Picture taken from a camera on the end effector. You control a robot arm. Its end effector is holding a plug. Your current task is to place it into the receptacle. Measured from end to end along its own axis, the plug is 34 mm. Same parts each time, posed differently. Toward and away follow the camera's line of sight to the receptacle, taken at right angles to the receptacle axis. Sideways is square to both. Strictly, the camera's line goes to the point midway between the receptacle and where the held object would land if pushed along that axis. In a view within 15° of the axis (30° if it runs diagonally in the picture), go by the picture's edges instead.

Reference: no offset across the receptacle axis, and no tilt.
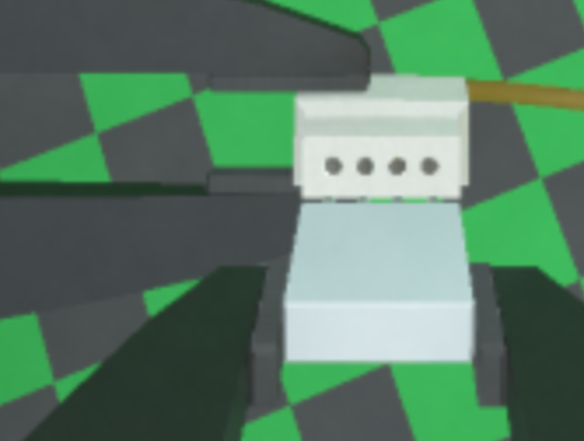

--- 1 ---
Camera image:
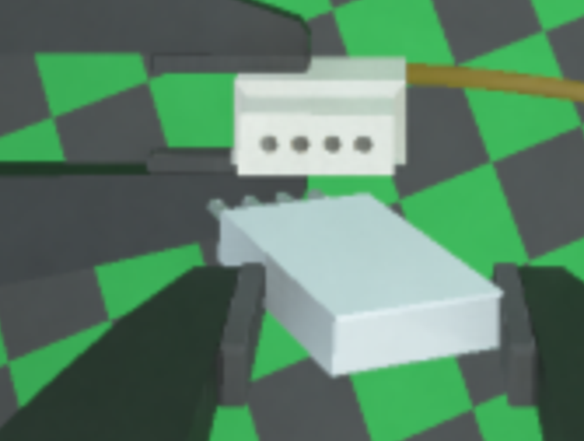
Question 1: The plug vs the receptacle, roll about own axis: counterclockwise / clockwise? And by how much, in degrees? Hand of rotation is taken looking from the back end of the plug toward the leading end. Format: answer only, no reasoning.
Clockwise, 1.8 deg

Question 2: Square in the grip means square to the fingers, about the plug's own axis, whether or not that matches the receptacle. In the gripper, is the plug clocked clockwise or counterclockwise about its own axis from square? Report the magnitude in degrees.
Clockwise, 2.3 deg

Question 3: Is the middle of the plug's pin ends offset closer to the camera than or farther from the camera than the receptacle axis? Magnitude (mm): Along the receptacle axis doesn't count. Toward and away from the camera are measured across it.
Farther, 2 mm

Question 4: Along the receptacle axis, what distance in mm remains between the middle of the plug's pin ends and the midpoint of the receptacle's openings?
Can't tell exactly from nearly end-on: roughly 3 to 22 mm. A look from the side would settle it.

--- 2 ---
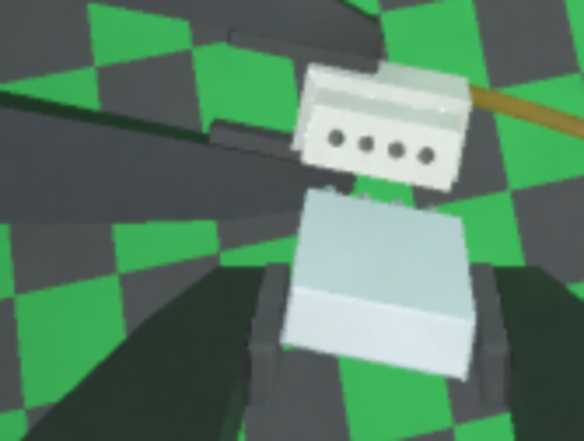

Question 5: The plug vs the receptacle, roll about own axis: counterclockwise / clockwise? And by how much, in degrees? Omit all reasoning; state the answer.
0.0 deg

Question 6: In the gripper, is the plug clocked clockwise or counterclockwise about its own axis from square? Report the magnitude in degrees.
Clockwise, 10.5 deg

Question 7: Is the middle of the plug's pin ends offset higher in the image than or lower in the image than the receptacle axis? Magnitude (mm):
0 mm

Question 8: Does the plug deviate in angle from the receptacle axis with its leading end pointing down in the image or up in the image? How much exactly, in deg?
0.0 deg

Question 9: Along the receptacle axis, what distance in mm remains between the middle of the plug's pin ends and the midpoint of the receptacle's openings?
Can't tell exactly from nearly end-on: roughly 5 to 24 mm. A look from the side would settle it.

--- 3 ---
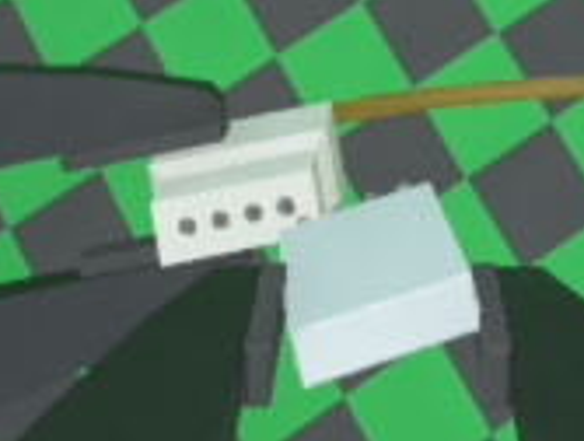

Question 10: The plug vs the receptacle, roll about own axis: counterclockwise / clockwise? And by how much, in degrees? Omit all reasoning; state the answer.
Counterclockwise, 4.3 deg

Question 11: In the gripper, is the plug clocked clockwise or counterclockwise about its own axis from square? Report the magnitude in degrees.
Counterclockwise, 15.9 deg

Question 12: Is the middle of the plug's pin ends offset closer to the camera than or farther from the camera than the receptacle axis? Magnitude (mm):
Closer, 6 mm

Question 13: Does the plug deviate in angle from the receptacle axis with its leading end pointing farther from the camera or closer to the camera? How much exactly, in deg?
Farther, 1.8 deg
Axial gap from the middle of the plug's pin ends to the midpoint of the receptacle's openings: 7 mm

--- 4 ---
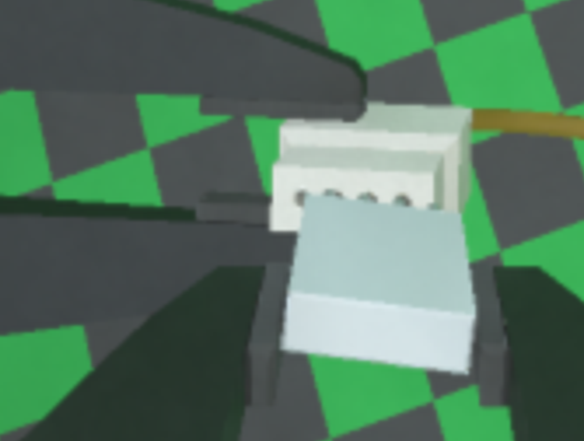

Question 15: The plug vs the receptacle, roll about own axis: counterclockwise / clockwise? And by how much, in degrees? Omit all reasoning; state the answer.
Clockwise, 7.1 deg

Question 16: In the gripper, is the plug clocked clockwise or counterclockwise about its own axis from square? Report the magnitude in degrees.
Clockwise, 7.1 deg

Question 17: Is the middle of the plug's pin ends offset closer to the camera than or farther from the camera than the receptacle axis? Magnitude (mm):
Closer, 3 mm
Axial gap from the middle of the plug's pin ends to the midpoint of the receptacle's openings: 5 mm

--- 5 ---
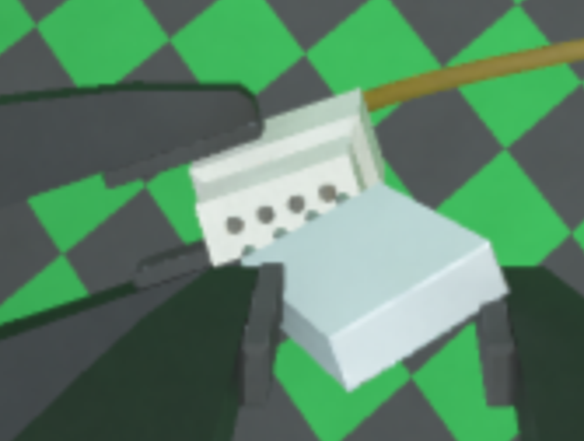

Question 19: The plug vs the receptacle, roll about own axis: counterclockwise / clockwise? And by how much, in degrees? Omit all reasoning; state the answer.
Counterclockwise, 4.3 deg

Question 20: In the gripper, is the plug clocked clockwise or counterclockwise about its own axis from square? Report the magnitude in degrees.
Counterclockwise, 23.9 deg

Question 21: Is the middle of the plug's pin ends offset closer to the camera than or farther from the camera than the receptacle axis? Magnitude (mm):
Closer, 3 mm

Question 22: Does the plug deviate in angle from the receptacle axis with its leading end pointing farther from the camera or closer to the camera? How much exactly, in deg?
Farther, 9.1 deg
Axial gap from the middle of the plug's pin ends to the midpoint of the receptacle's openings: 12 mm

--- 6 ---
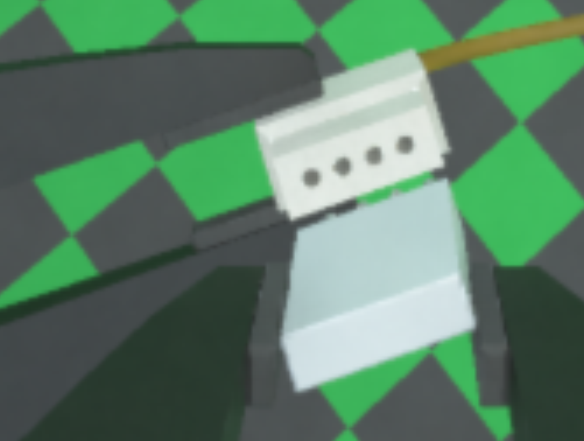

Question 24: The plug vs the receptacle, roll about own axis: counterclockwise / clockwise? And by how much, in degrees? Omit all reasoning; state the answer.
Counterclockwise, 1.0 deg

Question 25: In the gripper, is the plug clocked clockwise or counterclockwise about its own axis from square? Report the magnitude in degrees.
Counterclockwise, 19.1 deg

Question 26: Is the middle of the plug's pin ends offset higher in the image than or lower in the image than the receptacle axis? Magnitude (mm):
Lower, 2 mm

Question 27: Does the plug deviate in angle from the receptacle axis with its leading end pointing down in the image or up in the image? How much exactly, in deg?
Up, 1.1 deg

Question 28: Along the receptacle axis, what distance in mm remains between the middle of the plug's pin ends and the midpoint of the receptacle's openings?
Can't tell exactly from nearly end-on: roughly 0 to 13 mm. A look from the side would settle it.

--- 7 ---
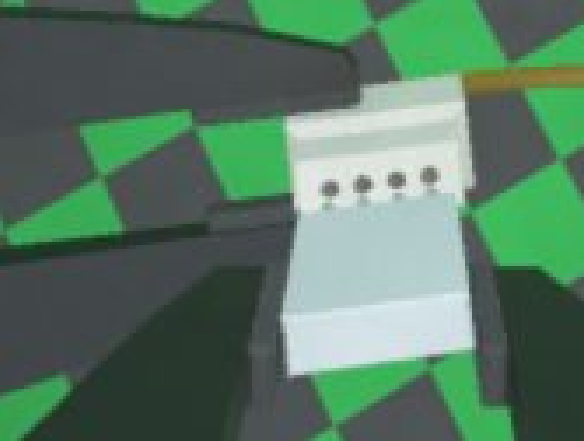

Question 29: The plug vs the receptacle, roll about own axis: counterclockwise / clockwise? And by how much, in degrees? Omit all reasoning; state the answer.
0.0 deg

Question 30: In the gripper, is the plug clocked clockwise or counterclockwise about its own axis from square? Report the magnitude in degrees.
Counterclockwise, 7.8 deg

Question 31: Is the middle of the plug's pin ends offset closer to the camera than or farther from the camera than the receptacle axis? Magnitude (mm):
0 mm

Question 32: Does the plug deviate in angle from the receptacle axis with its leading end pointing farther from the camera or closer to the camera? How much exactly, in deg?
Farther, 0.4 deg
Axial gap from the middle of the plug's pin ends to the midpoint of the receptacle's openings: 6 mm
